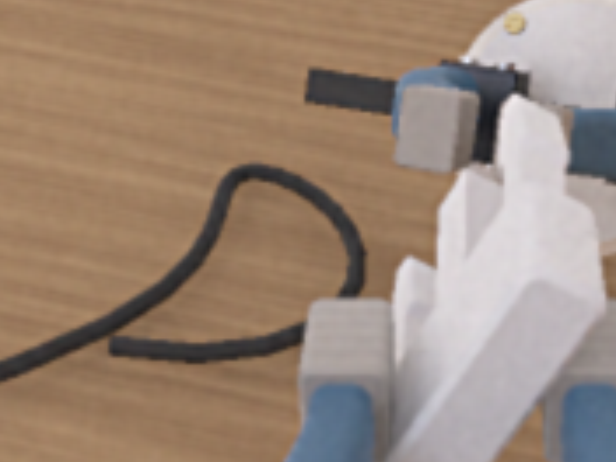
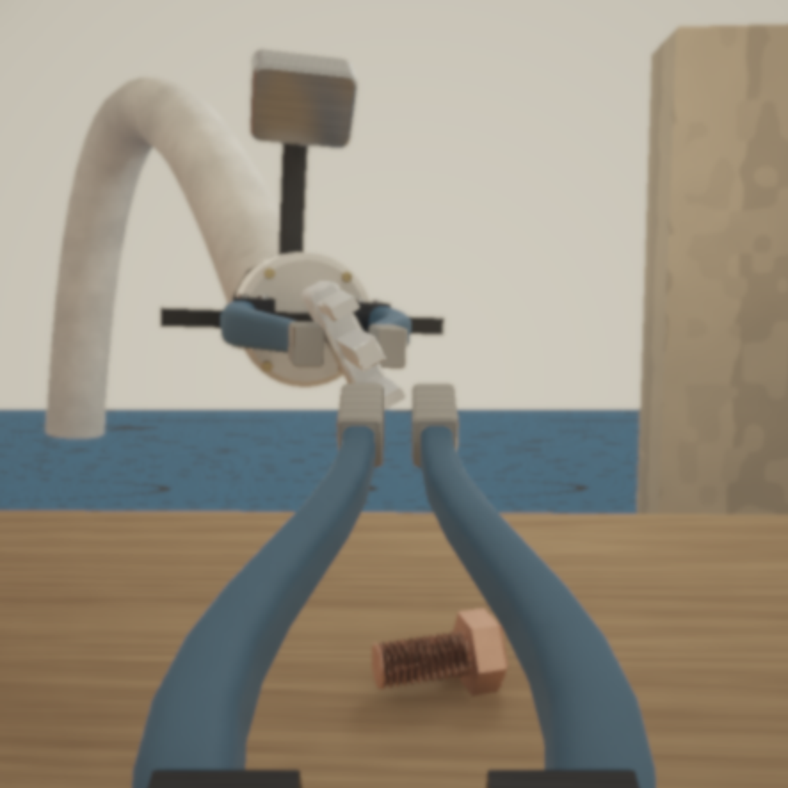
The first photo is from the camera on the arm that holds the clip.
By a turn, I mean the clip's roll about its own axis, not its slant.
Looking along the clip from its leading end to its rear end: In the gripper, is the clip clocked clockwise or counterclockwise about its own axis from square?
counterclockwise
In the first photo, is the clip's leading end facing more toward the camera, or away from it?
away
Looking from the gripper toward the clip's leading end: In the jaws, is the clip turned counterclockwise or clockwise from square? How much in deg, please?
clockwise, 30°
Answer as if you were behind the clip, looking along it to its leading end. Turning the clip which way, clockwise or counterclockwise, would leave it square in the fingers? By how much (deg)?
counterclockwise, 30°
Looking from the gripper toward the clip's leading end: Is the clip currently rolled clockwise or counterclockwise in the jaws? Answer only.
clockwise
